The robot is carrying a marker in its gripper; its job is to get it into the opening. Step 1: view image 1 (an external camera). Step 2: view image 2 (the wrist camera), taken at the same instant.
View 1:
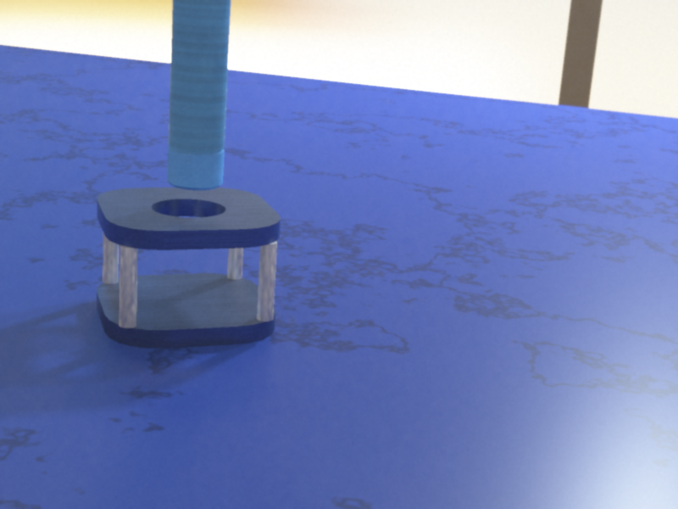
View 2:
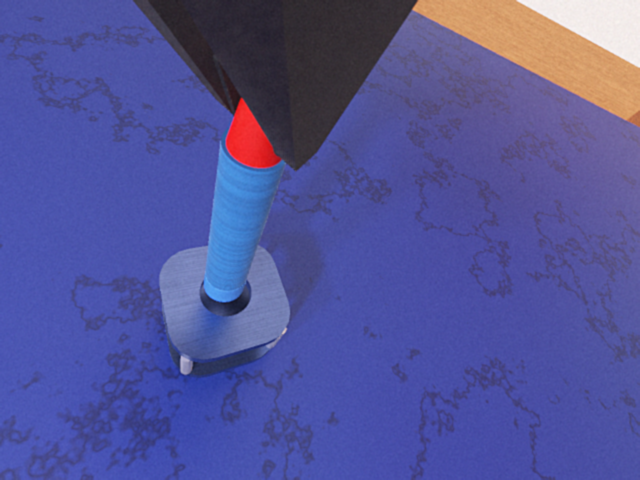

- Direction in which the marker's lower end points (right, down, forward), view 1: [-0.07, 0.95, 0.29]
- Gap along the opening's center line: 0.8 cm
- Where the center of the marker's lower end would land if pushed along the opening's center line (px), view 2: (222, 291)

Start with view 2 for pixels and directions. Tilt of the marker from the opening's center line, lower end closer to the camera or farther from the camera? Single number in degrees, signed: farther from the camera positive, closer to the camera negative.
0
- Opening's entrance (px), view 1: (188, 208)
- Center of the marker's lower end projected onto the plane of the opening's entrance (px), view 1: (194, 208)

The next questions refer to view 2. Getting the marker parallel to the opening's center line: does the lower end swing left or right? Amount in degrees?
Left, 1°
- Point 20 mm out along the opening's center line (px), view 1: (190, 143)
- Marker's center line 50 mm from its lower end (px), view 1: (201, 17)
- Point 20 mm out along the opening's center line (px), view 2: (231, 272)
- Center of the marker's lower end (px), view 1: (194, 184)
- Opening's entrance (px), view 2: (226, 292)
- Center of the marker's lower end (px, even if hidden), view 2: (224, 284)

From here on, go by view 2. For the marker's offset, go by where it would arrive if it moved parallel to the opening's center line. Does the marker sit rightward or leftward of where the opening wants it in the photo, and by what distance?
Leftward, 2 mm

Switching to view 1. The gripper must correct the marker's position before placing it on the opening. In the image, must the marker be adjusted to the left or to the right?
To the left

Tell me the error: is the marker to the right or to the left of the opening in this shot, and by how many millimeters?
To the right, 2 millimeters
